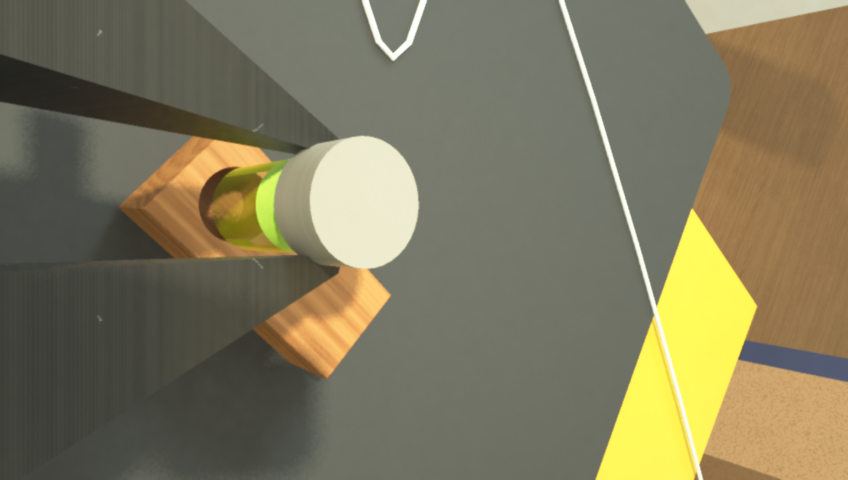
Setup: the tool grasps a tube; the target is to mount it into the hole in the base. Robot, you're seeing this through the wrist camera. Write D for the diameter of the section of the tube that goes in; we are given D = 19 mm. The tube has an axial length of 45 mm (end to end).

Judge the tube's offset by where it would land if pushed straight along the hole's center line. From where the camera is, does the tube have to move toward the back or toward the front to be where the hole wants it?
back

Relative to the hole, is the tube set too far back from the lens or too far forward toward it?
Too far forward toward the lens, 5.4 mm.

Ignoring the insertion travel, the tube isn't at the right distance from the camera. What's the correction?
Move it farther from the camera.

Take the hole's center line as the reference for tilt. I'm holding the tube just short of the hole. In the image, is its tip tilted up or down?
Down

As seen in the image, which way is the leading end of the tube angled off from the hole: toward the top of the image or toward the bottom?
bottom

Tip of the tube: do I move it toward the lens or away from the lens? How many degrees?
Away from the lens, 2°

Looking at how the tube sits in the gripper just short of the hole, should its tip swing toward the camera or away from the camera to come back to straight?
Its tip should swing 2° away from the camera.

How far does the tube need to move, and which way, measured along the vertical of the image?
0.7 mm toward the top

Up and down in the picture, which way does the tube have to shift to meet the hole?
Up
